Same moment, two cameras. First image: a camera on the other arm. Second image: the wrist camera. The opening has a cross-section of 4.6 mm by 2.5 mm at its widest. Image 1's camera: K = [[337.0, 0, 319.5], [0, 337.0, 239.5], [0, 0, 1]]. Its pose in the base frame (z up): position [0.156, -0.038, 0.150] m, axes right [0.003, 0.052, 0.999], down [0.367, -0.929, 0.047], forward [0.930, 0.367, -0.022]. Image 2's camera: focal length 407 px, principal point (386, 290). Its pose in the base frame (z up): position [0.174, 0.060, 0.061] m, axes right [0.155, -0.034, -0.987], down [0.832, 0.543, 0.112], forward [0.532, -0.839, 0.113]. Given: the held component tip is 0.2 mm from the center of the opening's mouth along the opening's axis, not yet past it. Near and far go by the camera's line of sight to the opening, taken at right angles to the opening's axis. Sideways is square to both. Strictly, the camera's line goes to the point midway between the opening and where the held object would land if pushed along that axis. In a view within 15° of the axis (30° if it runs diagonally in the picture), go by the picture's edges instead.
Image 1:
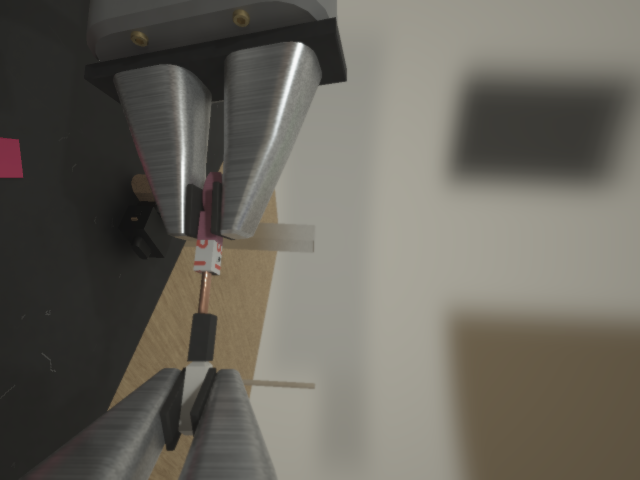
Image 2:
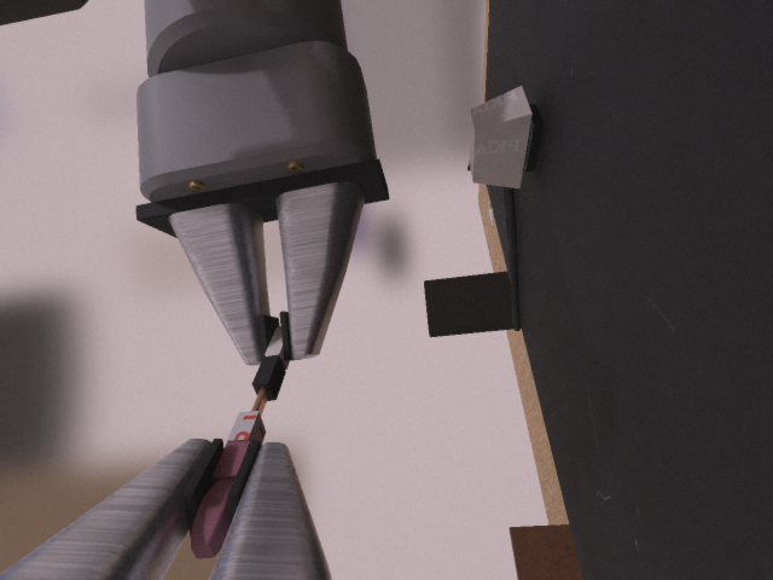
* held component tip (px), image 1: (202, 313)
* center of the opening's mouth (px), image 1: (205, 314)
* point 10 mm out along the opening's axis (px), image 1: (209, 281)
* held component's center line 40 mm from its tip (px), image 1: (215, 190)
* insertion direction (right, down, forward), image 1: [-0.02, 0.95, -0.30]
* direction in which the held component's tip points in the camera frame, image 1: [-0.01, 0.96, -0.29]
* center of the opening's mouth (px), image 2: (263, 393)
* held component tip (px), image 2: (265, 391)
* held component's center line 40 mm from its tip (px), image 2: (214, 523)
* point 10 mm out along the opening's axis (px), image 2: (253, 418)
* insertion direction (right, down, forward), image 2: [0.01, -0.48, 0.88]
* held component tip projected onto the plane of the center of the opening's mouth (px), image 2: (265, 390)
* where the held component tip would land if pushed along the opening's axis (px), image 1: (202, 314)
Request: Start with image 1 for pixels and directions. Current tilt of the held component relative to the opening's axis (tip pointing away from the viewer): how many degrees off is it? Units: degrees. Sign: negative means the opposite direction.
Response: 0
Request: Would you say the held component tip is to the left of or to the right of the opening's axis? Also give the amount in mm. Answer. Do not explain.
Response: left, 0.9 mm
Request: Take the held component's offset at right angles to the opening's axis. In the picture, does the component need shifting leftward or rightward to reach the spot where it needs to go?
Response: It needs shifting rightward.
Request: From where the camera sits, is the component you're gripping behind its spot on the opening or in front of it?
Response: In front
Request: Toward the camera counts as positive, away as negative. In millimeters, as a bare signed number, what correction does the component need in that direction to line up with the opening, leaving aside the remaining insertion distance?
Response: -0.6
